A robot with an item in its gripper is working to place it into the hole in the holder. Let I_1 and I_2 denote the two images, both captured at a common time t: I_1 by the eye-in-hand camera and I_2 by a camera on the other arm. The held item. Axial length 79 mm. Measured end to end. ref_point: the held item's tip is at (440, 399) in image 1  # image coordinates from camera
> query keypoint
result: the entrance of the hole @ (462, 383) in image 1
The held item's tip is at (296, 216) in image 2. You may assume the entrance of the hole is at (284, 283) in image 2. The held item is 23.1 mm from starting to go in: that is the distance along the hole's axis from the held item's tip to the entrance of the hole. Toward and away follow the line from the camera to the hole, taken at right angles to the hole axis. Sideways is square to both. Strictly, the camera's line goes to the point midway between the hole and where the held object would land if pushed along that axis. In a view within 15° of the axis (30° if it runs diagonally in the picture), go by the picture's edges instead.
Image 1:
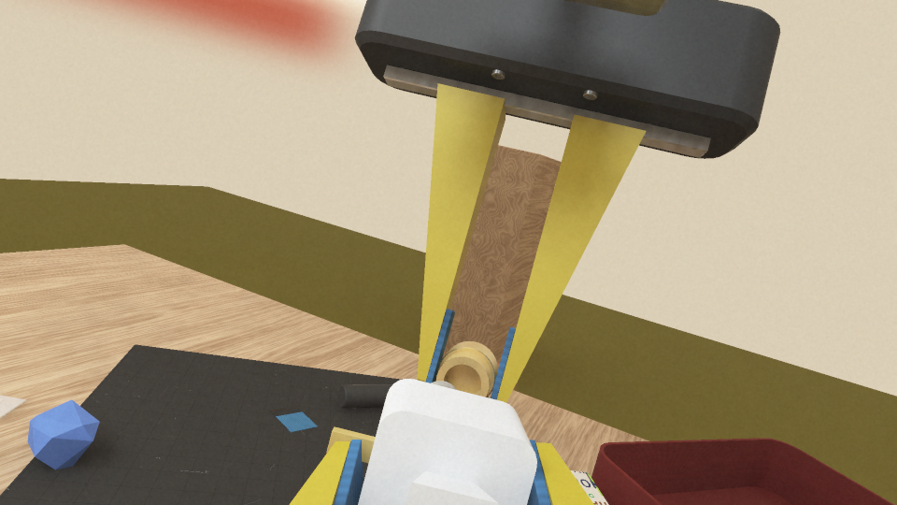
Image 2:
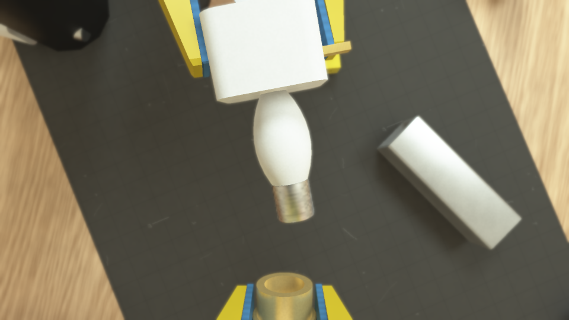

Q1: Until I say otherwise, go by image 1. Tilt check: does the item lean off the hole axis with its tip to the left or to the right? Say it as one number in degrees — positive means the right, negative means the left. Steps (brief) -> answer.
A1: Tip at (440, 399)
50 mm back along its center line: (442, 464)
If it were straight, that would be at (403, 458)
The difference has a component of 37.2 px to the right
At about 4.34 px/mm, that's 37.2 / 4.34 = 8.6 mm
Its back end leans asin(8.6 / 50) = 10° that way, so its tip points to the left
Final answer: -10
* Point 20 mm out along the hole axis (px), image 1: (454, 398)
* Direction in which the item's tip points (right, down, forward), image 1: [-0.03, -0.04, 1.00]
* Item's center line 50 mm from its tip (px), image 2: (268, 67)
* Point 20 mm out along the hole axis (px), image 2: (284, 226)
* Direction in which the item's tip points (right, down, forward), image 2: [0.18, 0.98, 0.12]
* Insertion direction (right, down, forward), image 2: [0.00, 1.00, 0.09]
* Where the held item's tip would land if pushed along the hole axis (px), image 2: (296, 282)
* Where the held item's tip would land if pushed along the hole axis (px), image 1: (451, 382)
